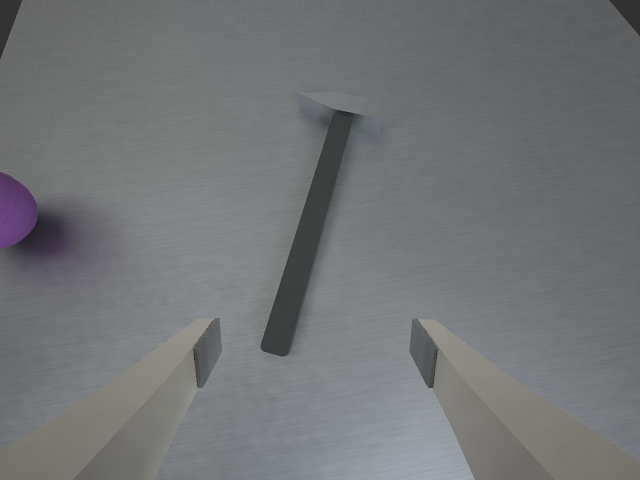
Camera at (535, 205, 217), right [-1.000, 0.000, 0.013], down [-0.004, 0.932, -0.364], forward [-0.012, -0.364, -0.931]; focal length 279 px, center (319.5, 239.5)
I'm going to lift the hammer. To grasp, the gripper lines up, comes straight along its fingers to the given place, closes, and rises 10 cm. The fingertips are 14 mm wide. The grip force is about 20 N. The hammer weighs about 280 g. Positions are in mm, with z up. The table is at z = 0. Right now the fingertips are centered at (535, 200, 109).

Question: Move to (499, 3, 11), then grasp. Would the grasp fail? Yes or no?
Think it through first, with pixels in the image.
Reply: Open fingertips: (318, 121) and (391, 121)
Their height above the table: 11 mm
Way in: clear.
The fingers overlap it by 12 mm from their tips.
Width at the pads: 51 mm
Once gripped, the pads press on it about 15° from head-on.
Weight: about 280 g
Center of mass: (343, 125)
The pads can hold that.
Answer: No
